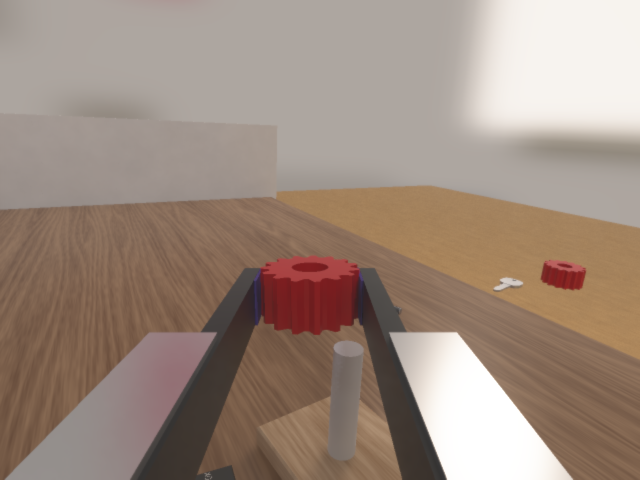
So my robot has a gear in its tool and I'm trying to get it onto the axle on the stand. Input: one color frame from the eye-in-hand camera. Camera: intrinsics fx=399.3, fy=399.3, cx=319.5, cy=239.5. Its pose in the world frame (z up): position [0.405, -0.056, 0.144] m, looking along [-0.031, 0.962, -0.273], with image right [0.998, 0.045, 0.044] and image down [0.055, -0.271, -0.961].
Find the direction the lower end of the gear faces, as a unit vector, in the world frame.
[0.05, -0.07, -1.00]
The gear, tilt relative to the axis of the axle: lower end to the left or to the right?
Right
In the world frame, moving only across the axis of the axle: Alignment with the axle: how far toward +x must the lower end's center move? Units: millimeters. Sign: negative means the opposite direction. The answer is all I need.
15.9
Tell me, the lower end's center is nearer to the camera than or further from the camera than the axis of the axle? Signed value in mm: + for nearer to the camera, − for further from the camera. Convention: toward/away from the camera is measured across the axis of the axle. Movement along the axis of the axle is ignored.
-0.2
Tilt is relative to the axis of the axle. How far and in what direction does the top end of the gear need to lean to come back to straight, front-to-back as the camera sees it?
4° toward the camera
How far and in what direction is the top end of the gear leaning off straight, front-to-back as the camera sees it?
4° away from the camera
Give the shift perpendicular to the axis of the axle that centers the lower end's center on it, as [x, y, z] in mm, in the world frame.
[15.9, -0.3, 0.0]
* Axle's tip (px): x=348, y=348
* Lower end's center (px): x=310, y=314
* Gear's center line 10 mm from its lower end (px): x=310, y=290
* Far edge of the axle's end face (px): x=348, y=340
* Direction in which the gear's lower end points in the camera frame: [0.00, 0.98, 0.20]
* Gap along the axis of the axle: 13.6 mm
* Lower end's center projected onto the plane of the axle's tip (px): x=308, y=345
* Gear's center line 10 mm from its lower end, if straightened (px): x=311, y=290
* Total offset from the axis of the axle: 15.9 mm
